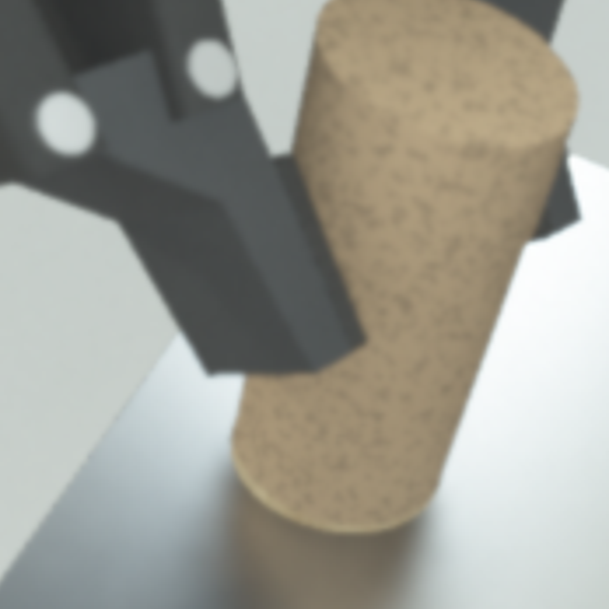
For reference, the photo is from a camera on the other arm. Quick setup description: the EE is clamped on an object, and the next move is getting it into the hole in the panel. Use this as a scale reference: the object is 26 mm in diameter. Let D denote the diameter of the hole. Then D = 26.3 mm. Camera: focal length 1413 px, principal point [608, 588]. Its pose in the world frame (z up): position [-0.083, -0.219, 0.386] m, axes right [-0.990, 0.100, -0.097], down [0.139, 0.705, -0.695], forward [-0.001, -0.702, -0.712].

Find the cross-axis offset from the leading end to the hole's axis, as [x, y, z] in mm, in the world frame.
[0.0, 0.0, 0.0]
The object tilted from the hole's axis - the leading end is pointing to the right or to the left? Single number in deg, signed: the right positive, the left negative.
-3
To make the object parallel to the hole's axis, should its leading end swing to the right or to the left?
Right
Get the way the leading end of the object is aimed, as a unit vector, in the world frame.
[0.41, -0.11, -0.90]
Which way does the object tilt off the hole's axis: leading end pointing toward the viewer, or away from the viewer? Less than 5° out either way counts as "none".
none
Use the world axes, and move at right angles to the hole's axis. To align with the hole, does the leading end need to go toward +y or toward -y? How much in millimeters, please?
0.0 mm
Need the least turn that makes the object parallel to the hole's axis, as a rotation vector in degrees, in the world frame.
[-1, 3, -1]
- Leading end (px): [340, 445]
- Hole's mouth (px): [339, 450]
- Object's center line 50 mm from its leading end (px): [440, 98]
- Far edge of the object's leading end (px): [355, 376]
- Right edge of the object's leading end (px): [442, 472]
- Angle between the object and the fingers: 43°
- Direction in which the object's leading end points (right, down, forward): [-0.33, 0.61, 0.72]
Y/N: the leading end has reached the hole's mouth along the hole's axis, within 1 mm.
Yes
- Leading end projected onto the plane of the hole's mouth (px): [339, 450]
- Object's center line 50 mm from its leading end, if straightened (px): [413, 95]
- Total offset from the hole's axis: 0.1 mm
